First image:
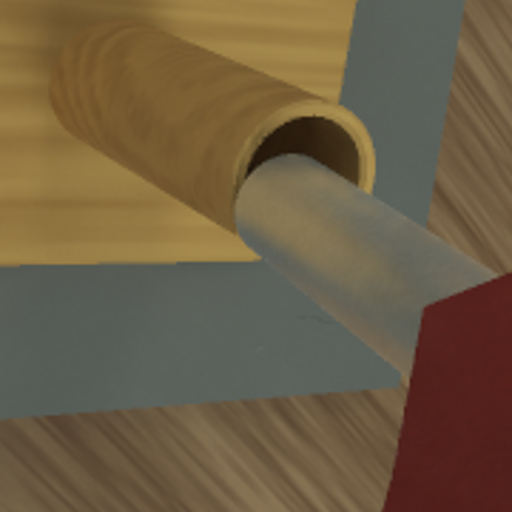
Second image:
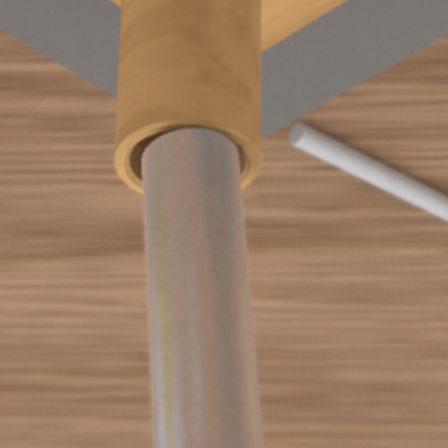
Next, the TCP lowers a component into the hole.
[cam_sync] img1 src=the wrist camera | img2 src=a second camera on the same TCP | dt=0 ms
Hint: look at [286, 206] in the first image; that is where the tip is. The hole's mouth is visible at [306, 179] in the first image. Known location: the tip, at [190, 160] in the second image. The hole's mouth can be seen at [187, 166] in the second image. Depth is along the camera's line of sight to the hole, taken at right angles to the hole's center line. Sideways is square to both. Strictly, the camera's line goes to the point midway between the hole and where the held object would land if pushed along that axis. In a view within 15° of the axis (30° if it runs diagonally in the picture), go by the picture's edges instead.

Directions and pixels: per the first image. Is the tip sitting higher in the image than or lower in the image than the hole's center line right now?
Lower

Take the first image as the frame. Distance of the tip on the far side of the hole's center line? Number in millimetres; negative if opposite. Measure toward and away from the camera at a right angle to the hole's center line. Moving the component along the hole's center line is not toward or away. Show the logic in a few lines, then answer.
The first image: tip at [286, 206], hole at [306, 179]
The second image: tip at [190, 160], hole at [187, 166]
Let g be the gap along the axis, d the offset away from the first image's camera, and s the offset downward in the first image
s ≈ 3.4 mm
In the first image it looks -0.6 mm out along the axis: 0.53 g + 0.85 d - 0.02 s = -0.6
In the second image it looks -0.6 mm out along the axis: 0.83 g + 0.22 d - 0.52 s = -0.6
Solving: g = 1.9 mm, d = -1.8 mm
=> -1.8

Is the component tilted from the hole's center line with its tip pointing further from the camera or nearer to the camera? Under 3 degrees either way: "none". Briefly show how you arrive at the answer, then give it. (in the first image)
If it were straight, the component would be seen about 32° from end-on
It's seen about 26° from end-on
Its tail end leans 32 - 26 = 6° nearer to the camera, so its tip points further from the camera
=> Further

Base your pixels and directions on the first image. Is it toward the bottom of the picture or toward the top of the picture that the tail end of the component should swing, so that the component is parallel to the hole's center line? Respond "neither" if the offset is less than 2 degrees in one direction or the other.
Up

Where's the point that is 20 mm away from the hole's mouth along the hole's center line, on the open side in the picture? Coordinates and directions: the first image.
[402, 228]

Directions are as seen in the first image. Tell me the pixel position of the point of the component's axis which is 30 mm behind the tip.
[406, 292]

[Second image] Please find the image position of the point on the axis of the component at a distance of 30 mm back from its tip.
[204, 387]

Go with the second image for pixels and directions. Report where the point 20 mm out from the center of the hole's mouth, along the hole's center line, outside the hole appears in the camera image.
[184, 316]

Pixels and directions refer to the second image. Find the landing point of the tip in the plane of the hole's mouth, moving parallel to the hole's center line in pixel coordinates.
[190, 147]

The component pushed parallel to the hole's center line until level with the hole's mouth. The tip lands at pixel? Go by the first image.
[278, 201]

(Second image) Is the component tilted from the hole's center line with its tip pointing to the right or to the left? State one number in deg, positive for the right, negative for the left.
-4

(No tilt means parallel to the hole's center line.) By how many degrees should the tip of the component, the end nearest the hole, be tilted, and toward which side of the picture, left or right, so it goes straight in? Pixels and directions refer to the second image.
4° to the right
